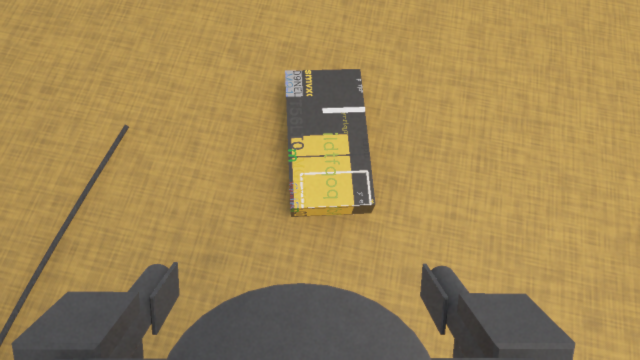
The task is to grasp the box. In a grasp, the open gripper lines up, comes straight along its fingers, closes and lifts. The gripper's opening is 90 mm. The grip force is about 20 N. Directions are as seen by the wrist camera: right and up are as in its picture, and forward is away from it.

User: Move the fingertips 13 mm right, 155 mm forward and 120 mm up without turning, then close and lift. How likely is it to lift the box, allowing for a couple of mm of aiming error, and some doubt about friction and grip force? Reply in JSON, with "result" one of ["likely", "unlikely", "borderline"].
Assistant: {"result": "unlikely"}
